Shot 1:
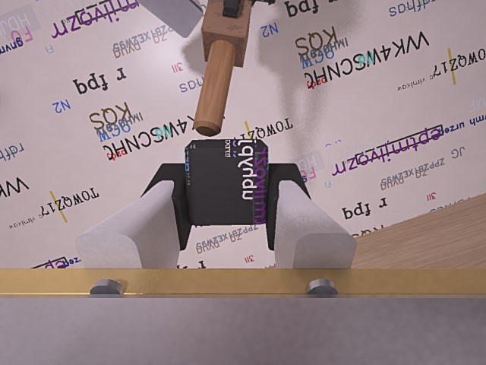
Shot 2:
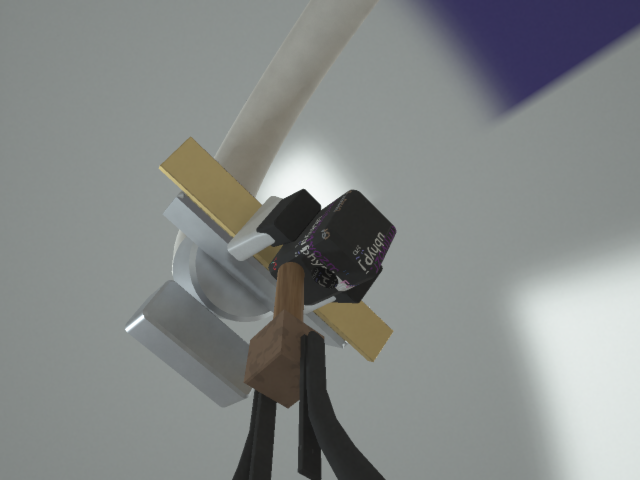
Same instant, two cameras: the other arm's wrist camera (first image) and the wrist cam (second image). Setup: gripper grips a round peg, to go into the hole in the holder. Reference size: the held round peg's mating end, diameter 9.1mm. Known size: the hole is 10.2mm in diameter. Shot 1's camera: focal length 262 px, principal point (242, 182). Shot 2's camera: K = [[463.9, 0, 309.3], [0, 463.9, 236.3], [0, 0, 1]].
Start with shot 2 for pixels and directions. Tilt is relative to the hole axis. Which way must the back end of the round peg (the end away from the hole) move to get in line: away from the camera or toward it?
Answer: Away from the camera
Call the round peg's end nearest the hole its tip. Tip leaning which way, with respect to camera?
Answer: Away from the camera.
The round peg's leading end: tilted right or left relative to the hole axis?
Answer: left
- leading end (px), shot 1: (206, 131)
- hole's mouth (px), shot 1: (235, 139)
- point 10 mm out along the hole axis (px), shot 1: (235, 109)
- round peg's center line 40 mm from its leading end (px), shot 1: (226, 34)
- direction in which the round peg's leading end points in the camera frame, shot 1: [-0.14, 0.94, -0.30]
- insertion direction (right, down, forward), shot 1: [0.01, 0.99, 0.17]
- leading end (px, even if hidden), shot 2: (291, 271)
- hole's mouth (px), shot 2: (324, 277)
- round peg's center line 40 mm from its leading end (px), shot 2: (286, 356)
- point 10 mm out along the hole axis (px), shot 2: (312, 299)
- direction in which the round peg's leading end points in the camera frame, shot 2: [0.00, -0.51, 0.86]
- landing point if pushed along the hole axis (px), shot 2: (294, 266)
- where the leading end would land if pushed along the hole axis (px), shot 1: (206, 139)
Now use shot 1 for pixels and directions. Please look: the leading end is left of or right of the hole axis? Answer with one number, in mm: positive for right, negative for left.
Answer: -9.6
